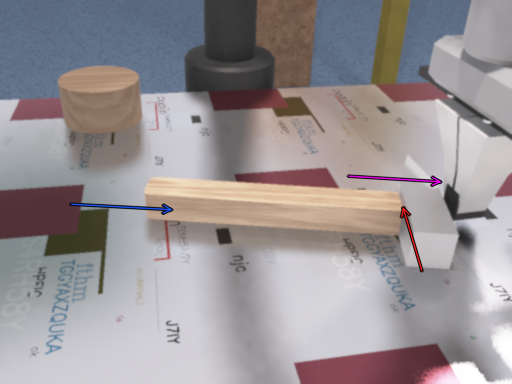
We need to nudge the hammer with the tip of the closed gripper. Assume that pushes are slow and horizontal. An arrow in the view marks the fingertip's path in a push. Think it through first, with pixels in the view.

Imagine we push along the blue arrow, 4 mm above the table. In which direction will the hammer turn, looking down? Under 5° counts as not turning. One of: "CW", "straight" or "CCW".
Center of mass: [404, 212]
Path: [71, 204] to [171, 209]
The line of the push goes through the center of mass.
That leaves almost no lever to turn it.
Answer: straight
